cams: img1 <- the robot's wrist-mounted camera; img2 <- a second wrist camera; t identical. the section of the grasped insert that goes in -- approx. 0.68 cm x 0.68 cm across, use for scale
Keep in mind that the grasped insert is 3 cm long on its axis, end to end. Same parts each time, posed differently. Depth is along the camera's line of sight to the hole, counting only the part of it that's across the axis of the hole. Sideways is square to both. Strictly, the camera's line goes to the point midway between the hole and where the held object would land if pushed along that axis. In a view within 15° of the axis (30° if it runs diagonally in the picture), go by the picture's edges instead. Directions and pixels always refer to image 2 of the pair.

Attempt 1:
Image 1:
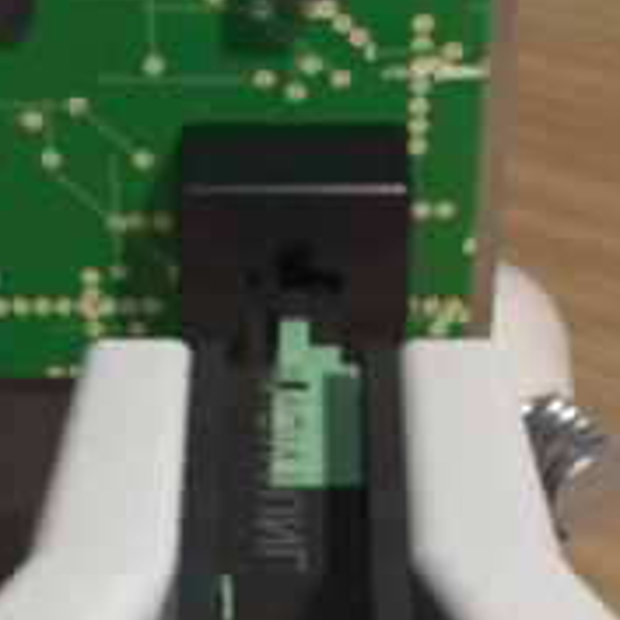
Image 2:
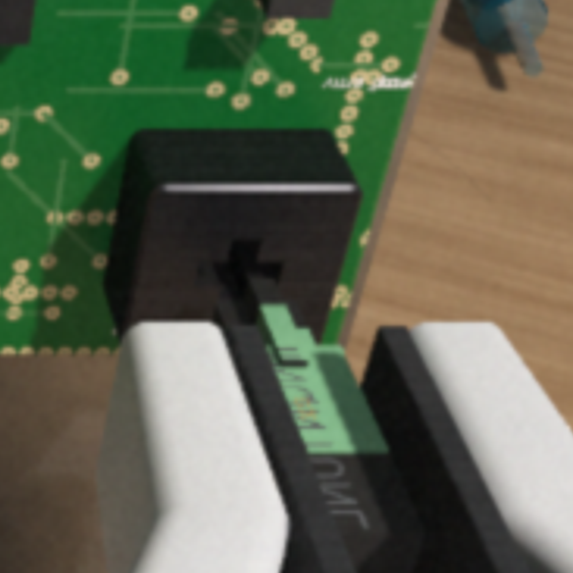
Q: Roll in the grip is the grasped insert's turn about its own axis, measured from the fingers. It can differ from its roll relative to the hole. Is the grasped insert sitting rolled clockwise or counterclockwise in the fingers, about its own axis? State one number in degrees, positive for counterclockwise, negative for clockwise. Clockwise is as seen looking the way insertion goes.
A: 0
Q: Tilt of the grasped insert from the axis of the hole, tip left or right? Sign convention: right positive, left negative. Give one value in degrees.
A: 0
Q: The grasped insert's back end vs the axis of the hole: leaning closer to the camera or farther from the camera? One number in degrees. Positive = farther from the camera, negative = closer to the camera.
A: 0
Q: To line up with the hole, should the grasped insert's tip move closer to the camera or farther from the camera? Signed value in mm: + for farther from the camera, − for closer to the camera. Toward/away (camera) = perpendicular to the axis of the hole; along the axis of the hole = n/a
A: 0.0

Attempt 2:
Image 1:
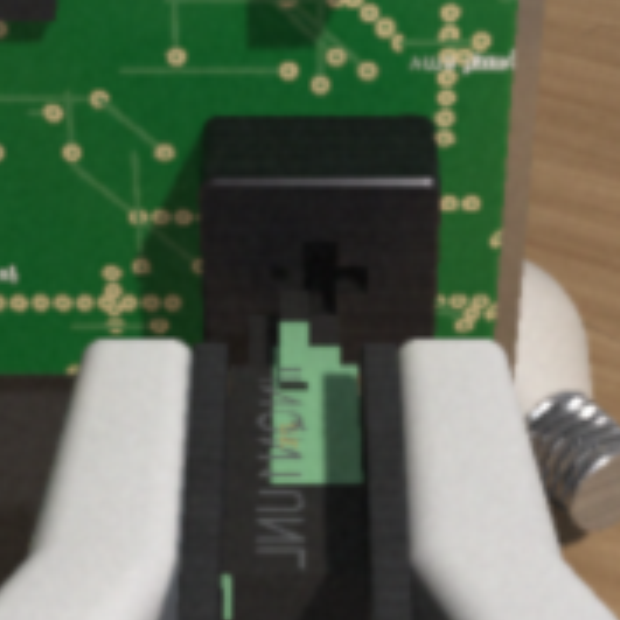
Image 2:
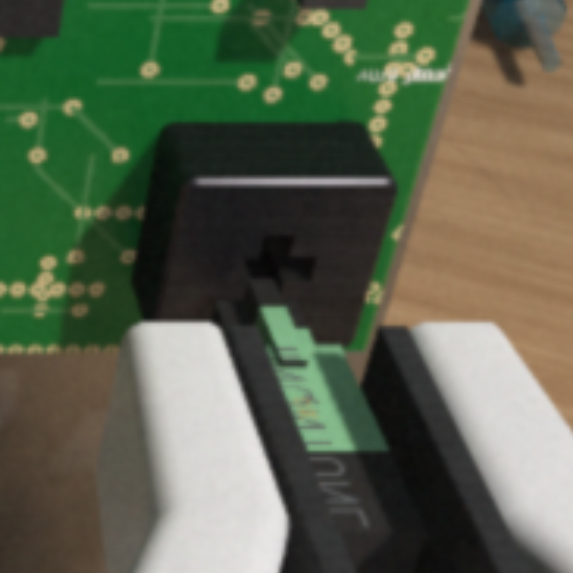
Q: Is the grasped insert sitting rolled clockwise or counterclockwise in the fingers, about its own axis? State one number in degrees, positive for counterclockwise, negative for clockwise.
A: 0
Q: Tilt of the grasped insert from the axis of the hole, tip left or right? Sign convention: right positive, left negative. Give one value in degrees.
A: 0
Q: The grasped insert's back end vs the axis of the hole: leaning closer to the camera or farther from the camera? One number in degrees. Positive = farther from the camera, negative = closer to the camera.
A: 0
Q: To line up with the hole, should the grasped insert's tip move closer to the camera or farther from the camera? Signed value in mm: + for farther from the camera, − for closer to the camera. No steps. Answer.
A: -0.8

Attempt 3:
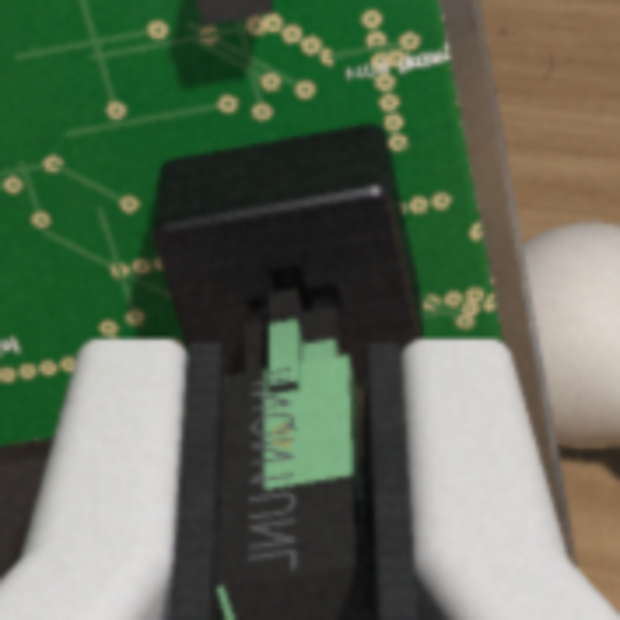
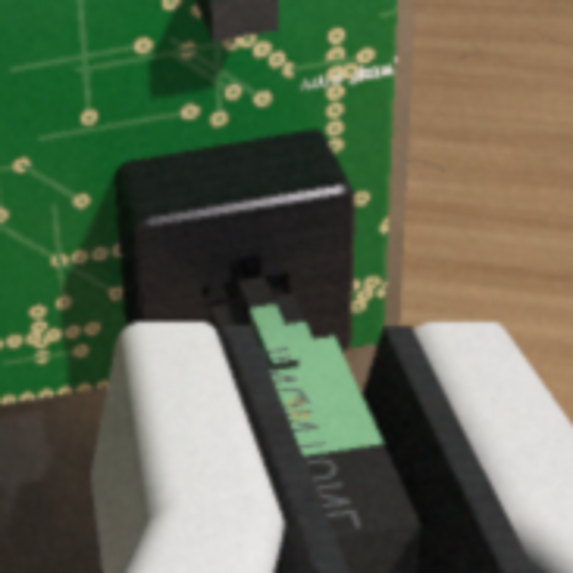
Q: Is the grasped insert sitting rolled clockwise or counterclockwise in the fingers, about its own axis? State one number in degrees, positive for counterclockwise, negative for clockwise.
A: 12
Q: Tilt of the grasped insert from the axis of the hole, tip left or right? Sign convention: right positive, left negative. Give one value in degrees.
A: 0
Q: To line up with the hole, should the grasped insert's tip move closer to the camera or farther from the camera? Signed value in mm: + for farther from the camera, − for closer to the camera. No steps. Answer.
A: -0.2
